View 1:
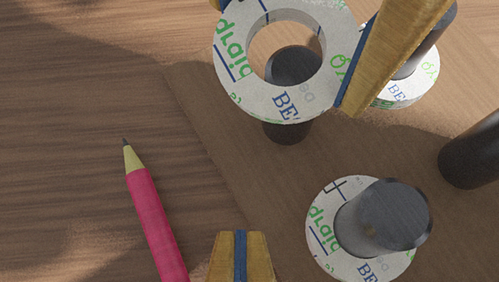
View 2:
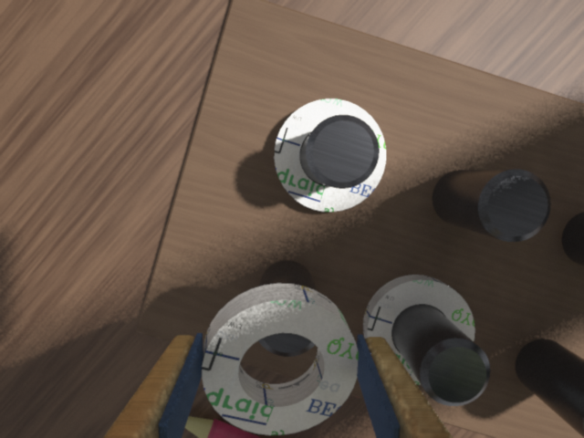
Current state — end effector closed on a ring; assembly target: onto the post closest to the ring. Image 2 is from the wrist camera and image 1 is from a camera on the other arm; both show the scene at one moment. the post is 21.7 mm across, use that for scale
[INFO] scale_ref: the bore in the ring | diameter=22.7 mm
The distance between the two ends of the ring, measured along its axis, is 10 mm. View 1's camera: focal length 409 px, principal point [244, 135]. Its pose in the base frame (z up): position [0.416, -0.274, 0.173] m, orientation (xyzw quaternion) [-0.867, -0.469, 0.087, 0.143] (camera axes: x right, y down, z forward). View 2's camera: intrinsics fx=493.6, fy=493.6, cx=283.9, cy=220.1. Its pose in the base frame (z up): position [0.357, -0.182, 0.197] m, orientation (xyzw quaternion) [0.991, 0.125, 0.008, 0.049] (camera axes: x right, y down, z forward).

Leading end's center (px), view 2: [277, 350]
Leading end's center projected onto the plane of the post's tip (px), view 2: [278, 337]
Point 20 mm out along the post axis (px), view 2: [289, 348]
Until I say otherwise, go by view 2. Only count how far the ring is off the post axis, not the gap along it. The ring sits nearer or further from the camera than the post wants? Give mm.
Further, 4 mm.
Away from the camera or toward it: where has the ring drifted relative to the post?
Away from it
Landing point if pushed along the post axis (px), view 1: [282, 72]
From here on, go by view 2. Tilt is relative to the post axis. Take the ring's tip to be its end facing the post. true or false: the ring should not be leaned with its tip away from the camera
false
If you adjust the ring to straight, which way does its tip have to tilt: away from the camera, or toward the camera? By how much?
Away from the camera, 12.9 degrees
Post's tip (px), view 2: [288, 324]
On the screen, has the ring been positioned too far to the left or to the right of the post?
It has been positioned too far to the left.
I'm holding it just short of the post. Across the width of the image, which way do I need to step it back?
To the right.
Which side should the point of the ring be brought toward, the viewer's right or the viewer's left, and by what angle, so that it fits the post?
The viewer's right, 6.6°
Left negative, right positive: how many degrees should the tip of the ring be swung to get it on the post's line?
6.6°
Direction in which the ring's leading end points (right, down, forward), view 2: [-0.12, -0.32, 0.94]
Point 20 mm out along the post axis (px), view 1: [305, 35]
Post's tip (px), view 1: [297, 70]
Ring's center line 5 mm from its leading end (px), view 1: [285, 51]
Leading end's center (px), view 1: [285, 56]
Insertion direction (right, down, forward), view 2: [0.00, -0.10, 1.00]
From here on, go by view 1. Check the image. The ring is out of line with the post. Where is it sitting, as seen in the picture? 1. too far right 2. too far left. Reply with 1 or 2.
2
